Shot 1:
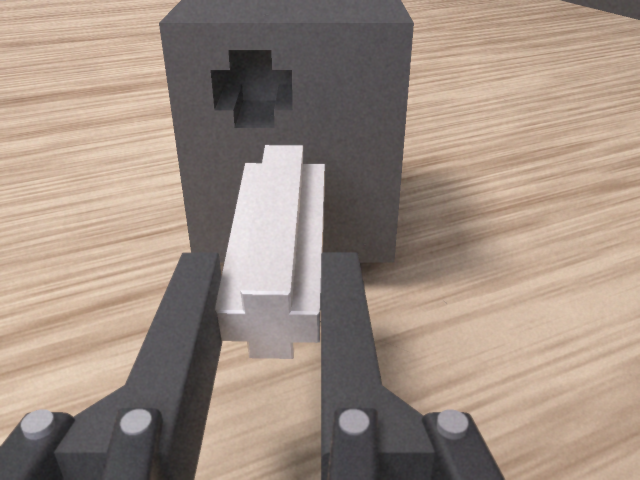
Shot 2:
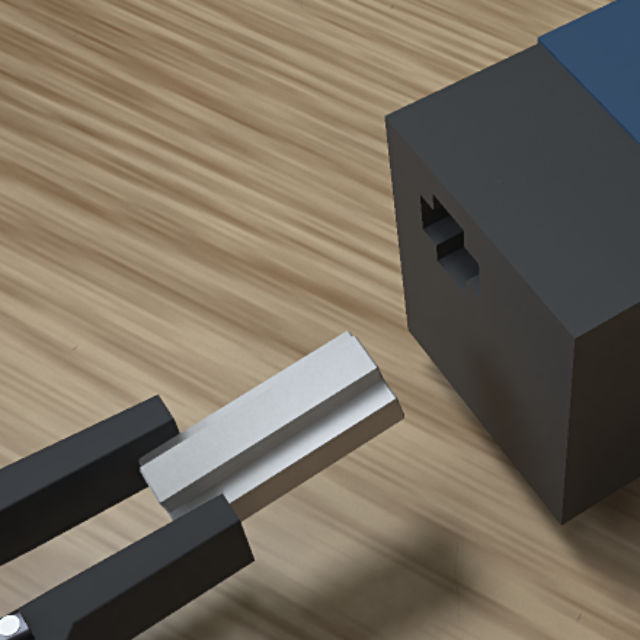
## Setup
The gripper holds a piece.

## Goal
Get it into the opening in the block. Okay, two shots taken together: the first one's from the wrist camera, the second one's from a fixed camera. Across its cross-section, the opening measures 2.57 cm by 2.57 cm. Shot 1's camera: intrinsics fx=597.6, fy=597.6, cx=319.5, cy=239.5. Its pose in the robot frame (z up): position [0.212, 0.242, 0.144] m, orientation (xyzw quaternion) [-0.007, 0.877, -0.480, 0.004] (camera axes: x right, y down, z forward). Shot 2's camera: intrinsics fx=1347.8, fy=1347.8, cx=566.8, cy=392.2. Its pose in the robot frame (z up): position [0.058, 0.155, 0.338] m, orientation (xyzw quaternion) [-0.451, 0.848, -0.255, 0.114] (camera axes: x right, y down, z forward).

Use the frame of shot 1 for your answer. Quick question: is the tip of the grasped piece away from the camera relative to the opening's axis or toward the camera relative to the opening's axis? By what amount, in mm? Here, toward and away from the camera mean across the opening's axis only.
14 mm away

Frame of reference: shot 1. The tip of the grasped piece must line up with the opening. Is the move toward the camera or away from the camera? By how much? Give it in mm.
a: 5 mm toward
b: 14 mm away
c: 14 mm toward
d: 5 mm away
c

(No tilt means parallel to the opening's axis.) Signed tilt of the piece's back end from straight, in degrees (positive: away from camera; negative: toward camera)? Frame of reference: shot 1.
+9°

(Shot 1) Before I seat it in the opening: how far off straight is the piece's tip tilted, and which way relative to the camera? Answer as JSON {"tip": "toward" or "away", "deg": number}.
{"tip": "toward", "deg": 9}

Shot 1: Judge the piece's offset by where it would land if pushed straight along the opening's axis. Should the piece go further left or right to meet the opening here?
left

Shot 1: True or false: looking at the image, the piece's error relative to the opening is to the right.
True
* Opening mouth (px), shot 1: (252, 90)
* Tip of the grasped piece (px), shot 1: (285, 177)
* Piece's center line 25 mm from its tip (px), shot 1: (279, 232)
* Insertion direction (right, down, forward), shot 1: [0.00, -0.54, 0.84]
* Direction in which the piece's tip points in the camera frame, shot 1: [0.02, -0.66, 0.75]
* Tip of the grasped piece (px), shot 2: (377, 373)
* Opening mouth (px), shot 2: (449, 246)
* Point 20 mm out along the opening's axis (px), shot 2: (378, 283)
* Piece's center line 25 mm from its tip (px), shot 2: (288, 429)
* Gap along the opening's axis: 29 mm
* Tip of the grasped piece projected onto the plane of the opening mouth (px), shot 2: (477, 318)
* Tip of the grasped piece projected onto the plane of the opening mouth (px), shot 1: (289, 138)
